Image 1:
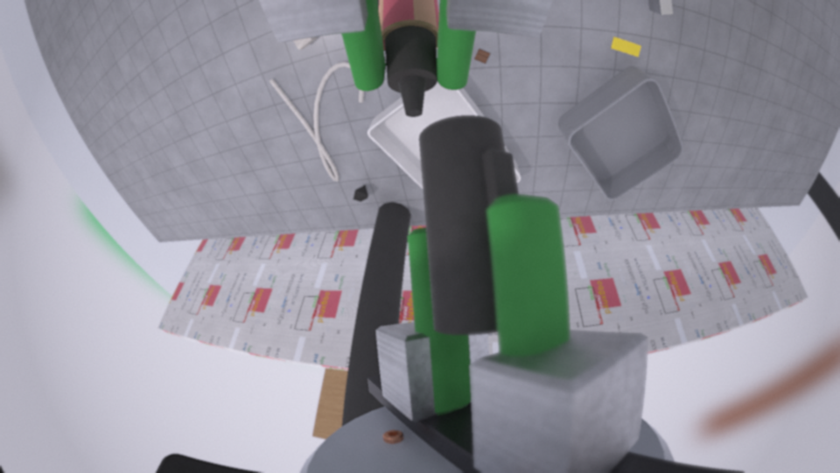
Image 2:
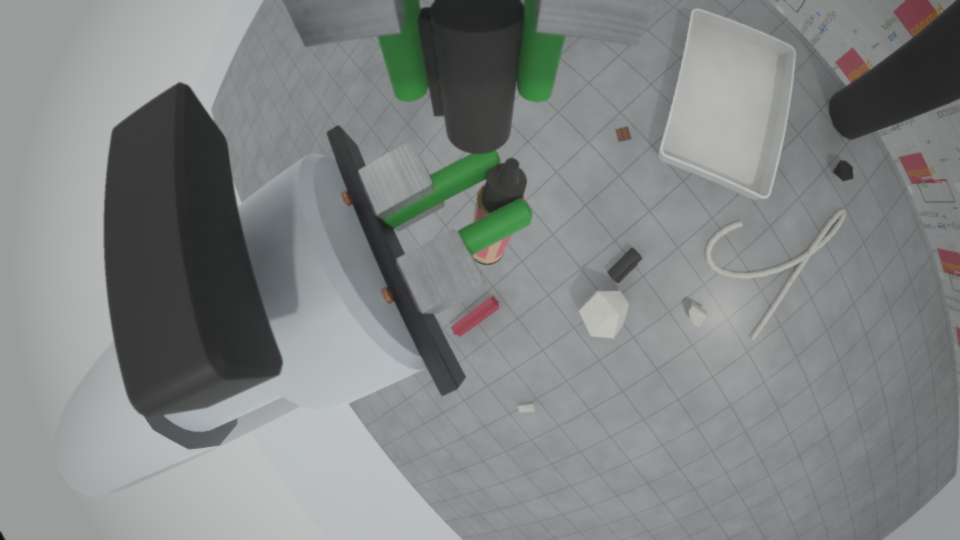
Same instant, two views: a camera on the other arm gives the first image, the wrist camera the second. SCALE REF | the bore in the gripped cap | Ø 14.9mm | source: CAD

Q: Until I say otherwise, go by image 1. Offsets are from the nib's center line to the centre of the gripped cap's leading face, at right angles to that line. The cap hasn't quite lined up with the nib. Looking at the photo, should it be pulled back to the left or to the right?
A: It should be pulled back to the left.

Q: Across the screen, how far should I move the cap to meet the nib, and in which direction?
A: 10.4 mm to the left

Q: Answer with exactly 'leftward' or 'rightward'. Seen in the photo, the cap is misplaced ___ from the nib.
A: rightward

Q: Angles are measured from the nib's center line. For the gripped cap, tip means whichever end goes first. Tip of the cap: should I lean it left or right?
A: Right.

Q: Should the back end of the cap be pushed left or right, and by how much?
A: Left, 2°

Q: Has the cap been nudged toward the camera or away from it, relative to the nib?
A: Toward it

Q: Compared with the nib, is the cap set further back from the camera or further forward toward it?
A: Further forward

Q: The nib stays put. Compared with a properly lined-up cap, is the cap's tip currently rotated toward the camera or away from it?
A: The tip is rotated 5° away from the camera.

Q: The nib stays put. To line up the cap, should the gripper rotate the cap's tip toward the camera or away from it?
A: Rotate the tip 5° toward the camera.

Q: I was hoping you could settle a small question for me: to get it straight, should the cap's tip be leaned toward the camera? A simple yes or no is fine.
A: Yes
